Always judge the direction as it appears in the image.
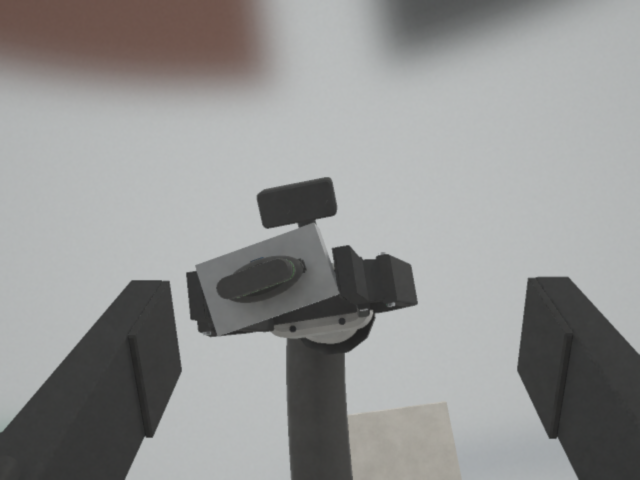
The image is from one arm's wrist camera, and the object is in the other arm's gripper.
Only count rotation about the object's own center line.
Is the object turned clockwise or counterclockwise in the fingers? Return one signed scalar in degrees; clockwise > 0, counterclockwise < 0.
-10.1

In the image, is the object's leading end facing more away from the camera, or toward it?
Toward
